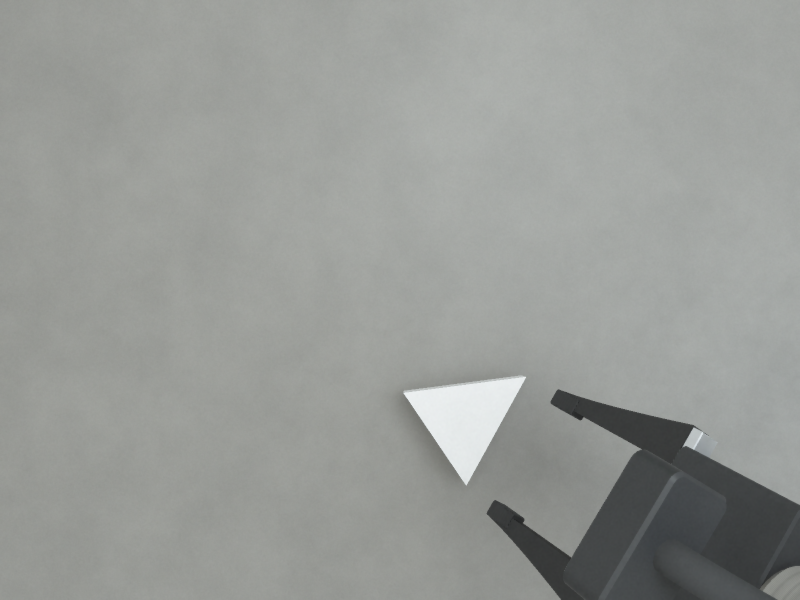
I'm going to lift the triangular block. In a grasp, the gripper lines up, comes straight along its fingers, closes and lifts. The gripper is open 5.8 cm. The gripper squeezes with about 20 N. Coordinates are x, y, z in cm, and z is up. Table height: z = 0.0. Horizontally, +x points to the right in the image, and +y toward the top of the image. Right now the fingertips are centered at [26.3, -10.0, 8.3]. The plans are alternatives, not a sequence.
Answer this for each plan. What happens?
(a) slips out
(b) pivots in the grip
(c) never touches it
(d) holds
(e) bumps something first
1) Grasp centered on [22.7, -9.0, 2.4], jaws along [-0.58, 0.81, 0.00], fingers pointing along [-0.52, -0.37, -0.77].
a
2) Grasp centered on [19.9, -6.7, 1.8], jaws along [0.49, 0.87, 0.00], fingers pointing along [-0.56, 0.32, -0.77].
a
